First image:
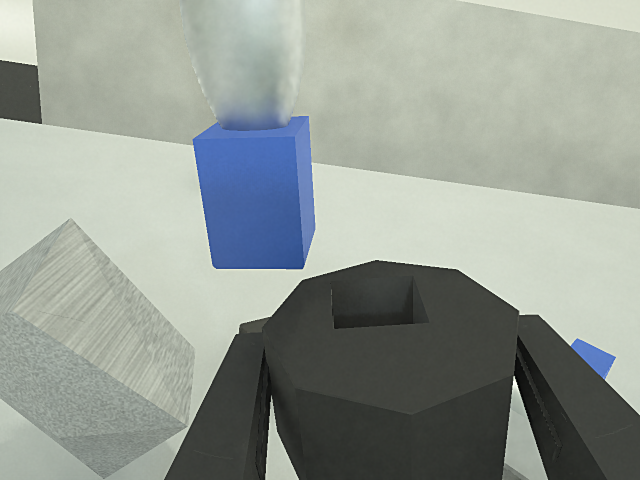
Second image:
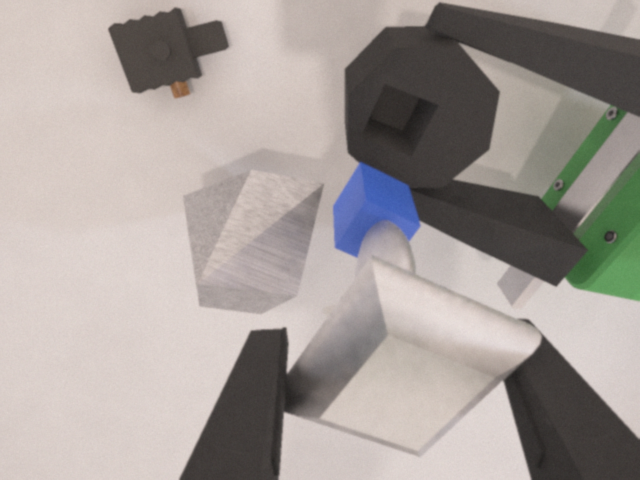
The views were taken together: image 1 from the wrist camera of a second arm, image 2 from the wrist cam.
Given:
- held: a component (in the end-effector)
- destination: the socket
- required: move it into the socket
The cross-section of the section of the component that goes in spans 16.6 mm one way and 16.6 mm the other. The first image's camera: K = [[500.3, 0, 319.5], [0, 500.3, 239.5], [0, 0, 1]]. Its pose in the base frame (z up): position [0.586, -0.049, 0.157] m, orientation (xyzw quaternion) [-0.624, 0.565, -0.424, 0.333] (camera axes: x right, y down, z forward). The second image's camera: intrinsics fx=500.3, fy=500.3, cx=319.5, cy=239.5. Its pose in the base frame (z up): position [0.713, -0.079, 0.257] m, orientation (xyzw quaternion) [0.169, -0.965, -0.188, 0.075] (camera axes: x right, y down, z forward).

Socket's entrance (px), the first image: [376, 300]
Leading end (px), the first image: [267, 249]
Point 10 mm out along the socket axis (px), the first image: [374, 255]
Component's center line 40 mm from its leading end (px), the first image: [244, 22]
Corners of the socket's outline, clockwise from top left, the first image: [330, 281], [413, 275], [429, 322], [332, 329]
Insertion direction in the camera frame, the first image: [0.08, 0.90, 0.42]
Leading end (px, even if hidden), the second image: [369, 194]
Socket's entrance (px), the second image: [398, 121]
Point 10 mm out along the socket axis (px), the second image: [403, 134]
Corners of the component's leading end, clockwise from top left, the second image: [360, 162], [405, 184], [378, 224], [334, 204]
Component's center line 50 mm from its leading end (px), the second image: [388, 303]
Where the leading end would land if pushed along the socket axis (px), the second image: [366, 175]
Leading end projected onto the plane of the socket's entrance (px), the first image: [275, 303]
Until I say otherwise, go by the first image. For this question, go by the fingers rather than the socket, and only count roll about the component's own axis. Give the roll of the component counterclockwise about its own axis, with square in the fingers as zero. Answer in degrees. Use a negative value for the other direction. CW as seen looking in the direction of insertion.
-31
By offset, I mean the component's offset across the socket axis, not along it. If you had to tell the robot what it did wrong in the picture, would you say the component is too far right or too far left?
I'd say it's too far left.
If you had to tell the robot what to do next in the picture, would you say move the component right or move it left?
I'd say move it right.
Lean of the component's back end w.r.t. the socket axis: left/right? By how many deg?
Right, 1°
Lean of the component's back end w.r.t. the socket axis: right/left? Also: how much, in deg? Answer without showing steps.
Right, 1°
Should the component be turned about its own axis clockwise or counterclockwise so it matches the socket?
Counterclockwise
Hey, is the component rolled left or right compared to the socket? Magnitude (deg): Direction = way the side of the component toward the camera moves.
Left, 7°
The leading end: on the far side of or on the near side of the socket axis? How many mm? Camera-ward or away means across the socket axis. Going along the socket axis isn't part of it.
Far side, 2.1 mm
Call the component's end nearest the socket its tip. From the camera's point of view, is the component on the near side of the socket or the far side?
The far side.
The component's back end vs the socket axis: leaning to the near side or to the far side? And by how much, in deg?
0°
